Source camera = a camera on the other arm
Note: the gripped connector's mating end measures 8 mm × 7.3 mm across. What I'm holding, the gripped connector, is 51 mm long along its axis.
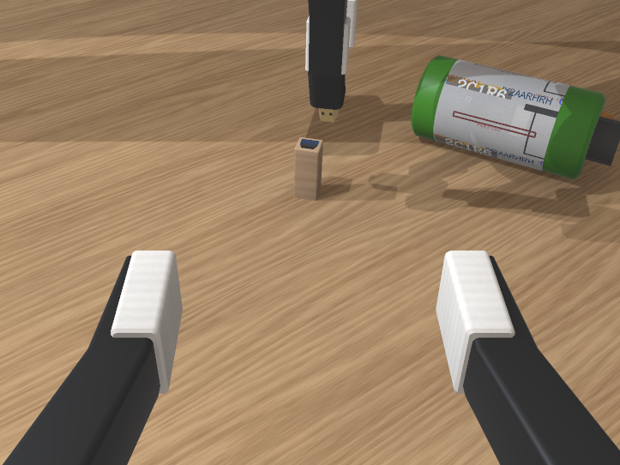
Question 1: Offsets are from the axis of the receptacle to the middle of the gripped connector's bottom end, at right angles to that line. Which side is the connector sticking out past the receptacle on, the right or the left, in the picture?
right

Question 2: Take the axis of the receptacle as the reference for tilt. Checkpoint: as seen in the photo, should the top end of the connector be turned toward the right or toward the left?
right

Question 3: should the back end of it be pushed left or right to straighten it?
right

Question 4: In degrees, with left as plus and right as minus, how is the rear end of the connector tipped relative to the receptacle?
+3.5°

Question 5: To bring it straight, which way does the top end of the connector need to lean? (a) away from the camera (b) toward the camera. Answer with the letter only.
a

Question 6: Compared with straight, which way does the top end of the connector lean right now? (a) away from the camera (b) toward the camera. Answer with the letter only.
b

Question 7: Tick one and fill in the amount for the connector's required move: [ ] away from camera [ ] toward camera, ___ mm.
Away from camera, 1.5 mm
